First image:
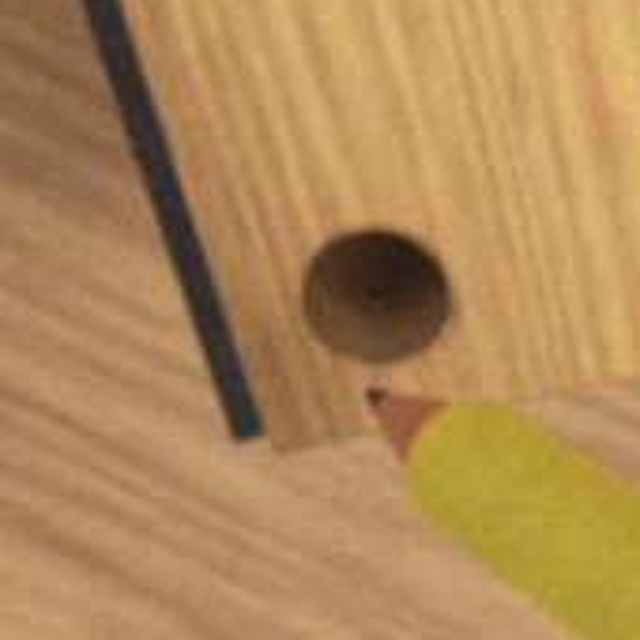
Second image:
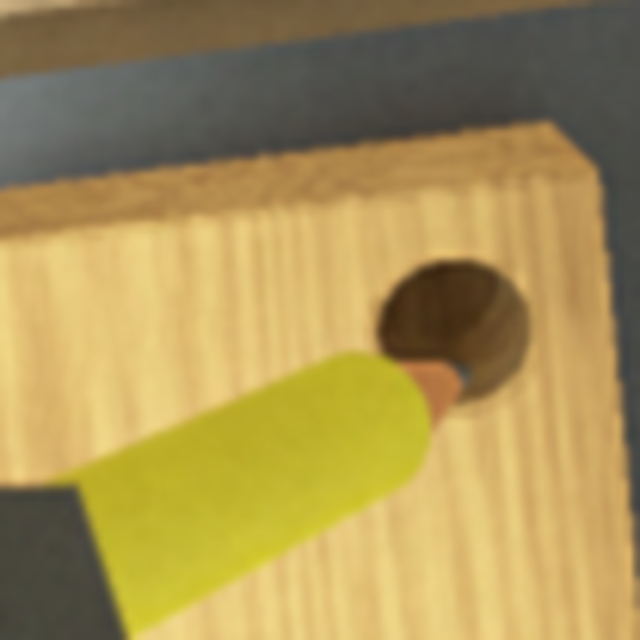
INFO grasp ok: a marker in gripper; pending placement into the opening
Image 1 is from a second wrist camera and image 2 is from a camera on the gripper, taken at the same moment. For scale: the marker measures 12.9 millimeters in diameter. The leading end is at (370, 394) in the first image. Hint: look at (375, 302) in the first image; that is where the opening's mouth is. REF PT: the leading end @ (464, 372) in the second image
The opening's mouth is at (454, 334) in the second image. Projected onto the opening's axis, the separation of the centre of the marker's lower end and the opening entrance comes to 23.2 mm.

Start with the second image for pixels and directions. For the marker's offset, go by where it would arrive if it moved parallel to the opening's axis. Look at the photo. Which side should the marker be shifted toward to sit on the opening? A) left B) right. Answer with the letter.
B
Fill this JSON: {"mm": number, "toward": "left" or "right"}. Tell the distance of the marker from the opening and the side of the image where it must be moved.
{"mm": 1.1, "toward": "right"}
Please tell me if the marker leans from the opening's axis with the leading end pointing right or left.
Right
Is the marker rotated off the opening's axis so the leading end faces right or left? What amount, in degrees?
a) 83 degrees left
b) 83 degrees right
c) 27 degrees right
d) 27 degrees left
c
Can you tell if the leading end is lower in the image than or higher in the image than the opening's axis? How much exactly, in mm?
Higher, 1.0 mm
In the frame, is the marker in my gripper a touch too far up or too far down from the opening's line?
up
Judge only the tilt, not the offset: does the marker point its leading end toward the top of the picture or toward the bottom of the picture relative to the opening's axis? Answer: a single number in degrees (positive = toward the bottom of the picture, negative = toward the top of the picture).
-1
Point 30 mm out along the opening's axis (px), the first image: (352, 412)
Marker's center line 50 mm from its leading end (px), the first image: (614, 566)
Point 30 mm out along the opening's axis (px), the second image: (483, 399)
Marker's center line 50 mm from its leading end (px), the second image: (212, 497)
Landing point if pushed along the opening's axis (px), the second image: (444, 323)
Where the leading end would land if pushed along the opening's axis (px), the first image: (386, 311)
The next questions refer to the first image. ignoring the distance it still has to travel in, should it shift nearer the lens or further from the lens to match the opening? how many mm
nearer the lens, 0.7 mm
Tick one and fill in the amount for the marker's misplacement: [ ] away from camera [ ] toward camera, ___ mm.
Away from camera, 0.7 mm
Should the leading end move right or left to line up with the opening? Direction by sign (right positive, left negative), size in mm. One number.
-1.3
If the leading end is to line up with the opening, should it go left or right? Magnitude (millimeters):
Left, 1.3 mm
